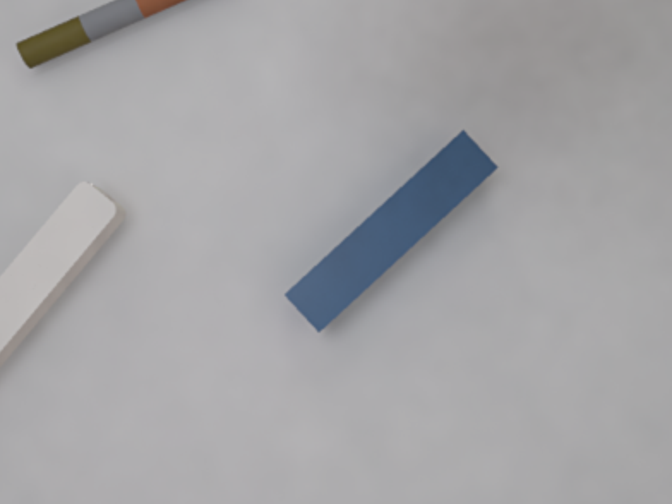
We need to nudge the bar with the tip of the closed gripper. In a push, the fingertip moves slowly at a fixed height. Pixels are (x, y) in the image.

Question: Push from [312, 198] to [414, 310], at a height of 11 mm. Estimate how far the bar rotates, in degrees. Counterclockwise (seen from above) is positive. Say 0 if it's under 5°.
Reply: 53
